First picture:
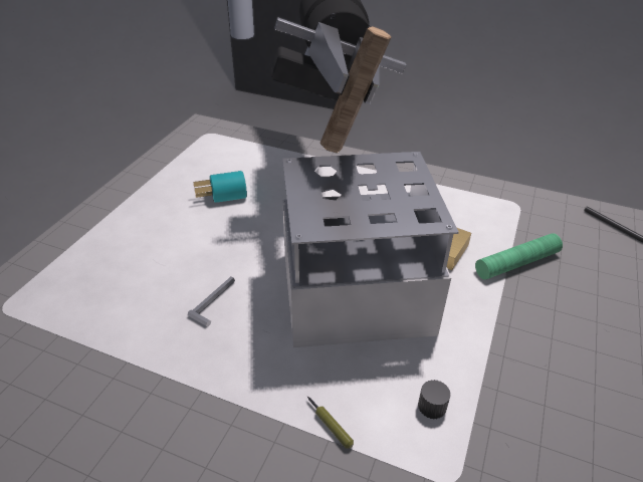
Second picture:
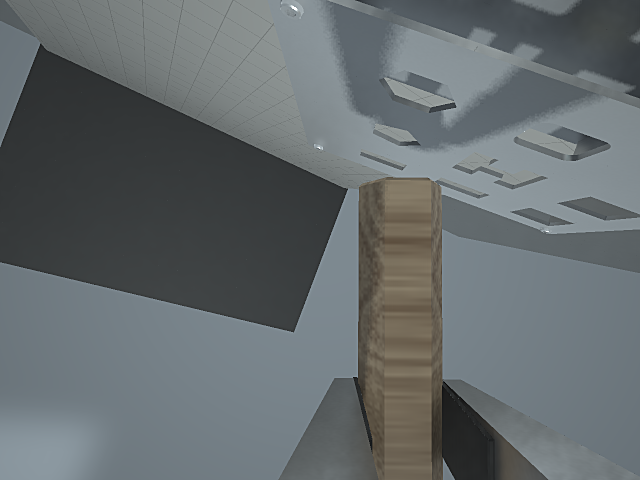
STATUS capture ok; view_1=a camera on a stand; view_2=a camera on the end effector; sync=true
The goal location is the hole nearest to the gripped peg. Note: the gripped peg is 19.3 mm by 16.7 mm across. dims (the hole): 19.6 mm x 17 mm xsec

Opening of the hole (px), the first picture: (325, 170)
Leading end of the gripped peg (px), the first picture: (330, 147)
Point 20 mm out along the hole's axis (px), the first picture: (326, 149)
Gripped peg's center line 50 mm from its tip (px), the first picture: (354, 92)
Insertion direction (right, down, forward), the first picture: [-0.01, 0.76, 0.65]
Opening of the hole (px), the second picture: (417, 93)
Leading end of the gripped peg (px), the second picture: (400, 183)
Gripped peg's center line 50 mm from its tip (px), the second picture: (400, 400)
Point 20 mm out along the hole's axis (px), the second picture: (388, 172)
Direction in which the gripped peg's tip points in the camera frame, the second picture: [0.01, -1.00, 0.04]
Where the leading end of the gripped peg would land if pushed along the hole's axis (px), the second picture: (432, 96)
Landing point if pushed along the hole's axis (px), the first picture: (329, 169)

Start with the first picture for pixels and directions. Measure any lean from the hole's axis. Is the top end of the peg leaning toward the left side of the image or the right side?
Right side

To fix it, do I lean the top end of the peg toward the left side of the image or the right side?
Left side

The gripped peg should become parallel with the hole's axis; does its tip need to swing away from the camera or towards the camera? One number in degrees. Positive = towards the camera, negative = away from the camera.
-4

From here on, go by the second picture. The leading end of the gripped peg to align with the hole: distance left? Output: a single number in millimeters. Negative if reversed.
4

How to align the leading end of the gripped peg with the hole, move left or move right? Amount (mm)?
Left, 4 mm
